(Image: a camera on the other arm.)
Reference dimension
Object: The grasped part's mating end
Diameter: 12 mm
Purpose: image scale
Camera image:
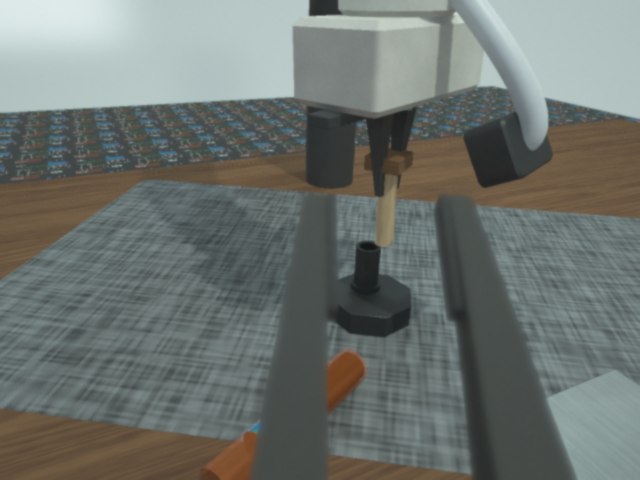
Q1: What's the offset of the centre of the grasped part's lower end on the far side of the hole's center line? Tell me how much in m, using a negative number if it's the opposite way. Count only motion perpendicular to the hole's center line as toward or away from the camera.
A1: -0.011
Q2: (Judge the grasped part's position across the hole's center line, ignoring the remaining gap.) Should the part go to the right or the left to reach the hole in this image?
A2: The left
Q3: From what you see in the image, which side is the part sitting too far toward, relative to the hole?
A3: The right
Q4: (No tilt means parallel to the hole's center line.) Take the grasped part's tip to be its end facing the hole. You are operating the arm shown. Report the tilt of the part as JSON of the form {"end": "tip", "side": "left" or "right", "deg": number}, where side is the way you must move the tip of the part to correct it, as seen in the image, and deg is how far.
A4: {"end": "tip", "side": "left", "deg": 1.8}
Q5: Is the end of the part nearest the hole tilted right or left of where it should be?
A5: right
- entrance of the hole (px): (368, 246)
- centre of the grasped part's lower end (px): (384, 242)
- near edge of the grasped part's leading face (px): (383, 246)
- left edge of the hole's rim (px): (359, 245)
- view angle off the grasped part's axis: 62.9°
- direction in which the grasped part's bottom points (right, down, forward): [0.00, 0.90, 0.44]
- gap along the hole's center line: 0.009 m
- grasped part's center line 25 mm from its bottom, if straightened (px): (387, 208)
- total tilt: 2.0°
